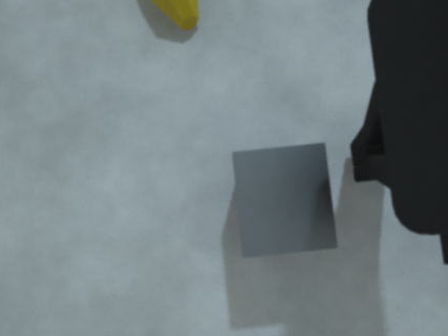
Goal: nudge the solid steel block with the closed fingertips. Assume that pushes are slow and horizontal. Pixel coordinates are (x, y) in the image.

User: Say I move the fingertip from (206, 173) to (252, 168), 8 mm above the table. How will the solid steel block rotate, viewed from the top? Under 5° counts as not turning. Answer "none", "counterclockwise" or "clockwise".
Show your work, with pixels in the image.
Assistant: In the image, it goes mostly right.
The center of mass is at (282, 203).
The push's line passes above the center of mass.
Pushing right, above the center of mass, turns it clockwise.
Answer: clockwise
